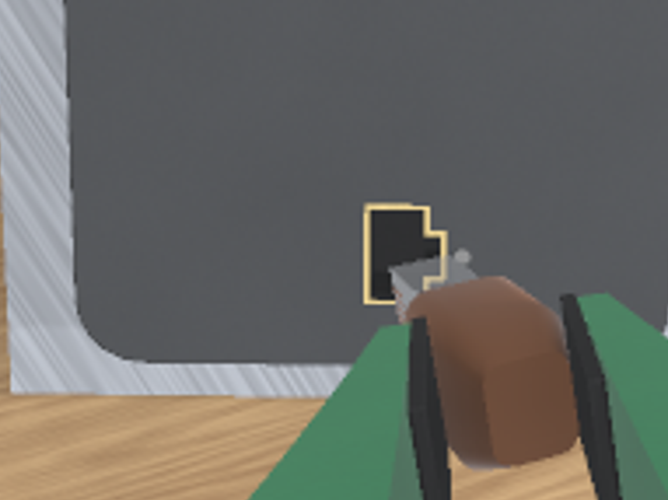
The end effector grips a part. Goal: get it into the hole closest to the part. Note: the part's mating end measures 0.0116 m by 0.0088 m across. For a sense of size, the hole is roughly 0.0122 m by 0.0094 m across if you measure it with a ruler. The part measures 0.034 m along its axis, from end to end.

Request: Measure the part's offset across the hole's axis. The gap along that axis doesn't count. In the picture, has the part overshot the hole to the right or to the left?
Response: It has overshot to the right.

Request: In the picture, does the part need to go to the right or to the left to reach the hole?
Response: It needs to go to the left.

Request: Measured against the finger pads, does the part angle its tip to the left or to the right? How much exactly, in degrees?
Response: 15.2 degrees left

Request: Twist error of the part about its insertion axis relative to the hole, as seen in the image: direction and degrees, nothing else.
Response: counterclockwise 10.4°

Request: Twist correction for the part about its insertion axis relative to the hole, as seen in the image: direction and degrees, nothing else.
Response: clockwise 10.4°

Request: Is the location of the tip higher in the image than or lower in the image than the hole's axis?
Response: Higher

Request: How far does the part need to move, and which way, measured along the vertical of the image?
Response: 2 mm toward the bottom

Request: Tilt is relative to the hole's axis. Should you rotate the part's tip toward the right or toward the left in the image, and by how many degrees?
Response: Toward the right, 15.2°

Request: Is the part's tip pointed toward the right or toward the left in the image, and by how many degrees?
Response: Toward the left, 15.2°

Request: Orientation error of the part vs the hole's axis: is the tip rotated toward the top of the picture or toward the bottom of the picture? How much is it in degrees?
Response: 1.0 degrees down

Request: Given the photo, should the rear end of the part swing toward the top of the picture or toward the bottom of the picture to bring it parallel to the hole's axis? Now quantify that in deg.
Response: 1.0 degrees down

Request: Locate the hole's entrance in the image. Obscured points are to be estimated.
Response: (396, 255)

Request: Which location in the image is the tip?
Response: (427, 312)

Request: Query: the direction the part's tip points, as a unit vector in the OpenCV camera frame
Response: [-0.34, -0.20, 0.92]

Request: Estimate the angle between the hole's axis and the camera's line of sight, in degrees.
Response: 13.7

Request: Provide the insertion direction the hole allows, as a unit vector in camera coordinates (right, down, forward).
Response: [-0.08, -0.23, 0.97]

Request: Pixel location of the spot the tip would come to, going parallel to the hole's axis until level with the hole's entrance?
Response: (429, 241)
